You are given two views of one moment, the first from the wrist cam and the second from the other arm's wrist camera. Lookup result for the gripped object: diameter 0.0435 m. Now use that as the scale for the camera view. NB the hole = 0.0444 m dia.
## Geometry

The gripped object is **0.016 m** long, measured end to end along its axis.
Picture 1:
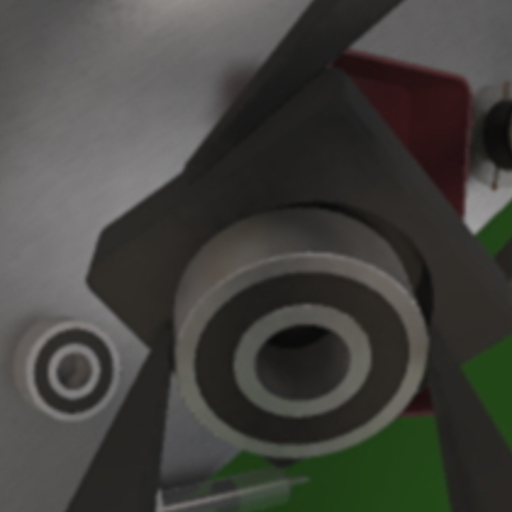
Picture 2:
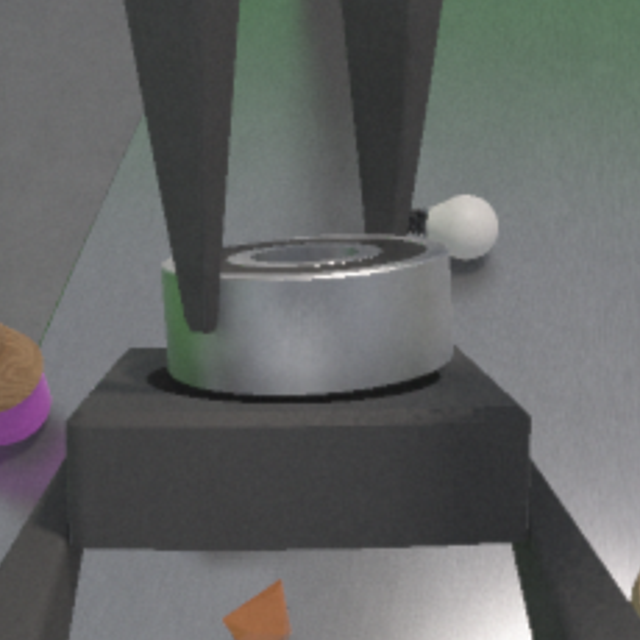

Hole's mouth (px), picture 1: [315, 306]
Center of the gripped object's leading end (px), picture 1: [293, 312]
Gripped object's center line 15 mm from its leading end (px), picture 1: [302, 360]
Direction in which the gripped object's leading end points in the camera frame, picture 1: [-0.11, -0.35, 0.93]
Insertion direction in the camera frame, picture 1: [-0.02, -0.36, 0.93]
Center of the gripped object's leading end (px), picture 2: [310, 357]
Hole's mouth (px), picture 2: [293, 375]
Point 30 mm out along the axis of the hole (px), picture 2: [291, 176]
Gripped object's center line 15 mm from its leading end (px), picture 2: [305, 261]
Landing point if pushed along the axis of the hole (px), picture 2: [310, 372]
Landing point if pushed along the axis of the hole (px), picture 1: [293, 305]

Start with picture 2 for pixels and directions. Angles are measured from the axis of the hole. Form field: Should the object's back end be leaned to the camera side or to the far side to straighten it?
The back end should be leaned 4° to the far side.

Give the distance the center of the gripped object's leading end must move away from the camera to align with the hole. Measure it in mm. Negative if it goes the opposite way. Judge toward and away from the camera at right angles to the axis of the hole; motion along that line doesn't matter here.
-3

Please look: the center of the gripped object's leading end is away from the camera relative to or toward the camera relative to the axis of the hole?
Away
